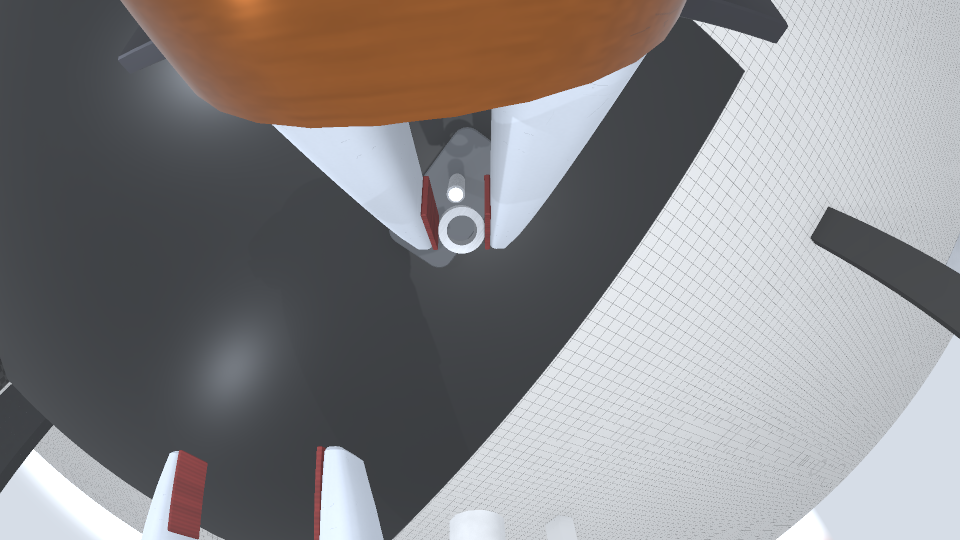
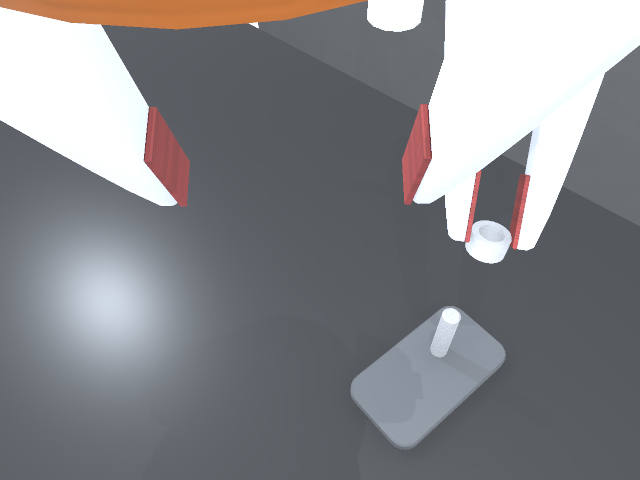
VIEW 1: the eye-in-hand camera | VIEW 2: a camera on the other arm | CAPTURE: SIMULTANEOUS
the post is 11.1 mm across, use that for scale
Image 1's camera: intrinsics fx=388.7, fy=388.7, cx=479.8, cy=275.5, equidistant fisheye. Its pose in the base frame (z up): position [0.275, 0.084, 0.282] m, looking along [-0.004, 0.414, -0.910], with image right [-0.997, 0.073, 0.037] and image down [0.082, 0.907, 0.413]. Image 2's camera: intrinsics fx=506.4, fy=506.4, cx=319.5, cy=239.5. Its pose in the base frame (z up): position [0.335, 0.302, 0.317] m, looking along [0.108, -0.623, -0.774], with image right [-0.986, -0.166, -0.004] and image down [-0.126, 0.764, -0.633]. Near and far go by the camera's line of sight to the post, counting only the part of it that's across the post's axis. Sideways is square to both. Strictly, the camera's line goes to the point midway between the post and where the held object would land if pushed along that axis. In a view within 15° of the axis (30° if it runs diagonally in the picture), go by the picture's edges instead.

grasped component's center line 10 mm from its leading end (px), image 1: [461, 230]
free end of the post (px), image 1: [455, 194]
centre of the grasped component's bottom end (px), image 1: [460, 227]
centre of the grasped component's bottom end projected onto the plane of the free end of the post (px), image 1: [461, 195]
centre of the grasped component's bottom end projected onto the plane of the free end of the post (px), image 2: [457, 316]
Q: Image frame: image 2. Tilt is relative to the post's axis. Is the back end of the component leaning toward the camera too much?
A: No
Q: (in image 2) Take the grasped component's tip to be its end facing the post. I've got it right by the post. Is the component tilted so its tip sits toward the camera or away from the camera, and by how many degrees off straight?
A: Tip toward the camera, 10.4°
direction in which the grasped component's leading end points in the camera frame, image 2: [-0.10, 0.74, 0.67]
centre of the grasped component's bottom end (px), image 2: [484, 249]
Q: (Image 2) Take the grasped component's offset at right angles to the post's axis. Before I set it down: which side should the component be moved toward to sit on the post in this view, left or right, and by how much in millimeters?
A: Left, 3.5 millimeters
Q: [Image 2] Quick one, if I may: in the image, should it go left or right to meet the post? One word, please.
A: left
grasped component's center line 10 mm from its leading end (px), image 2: [491, 234]
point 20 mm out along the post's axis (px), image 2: [458, 296]
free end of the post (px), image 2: [451, 314]
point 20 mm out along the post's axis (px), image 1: [454, 202]
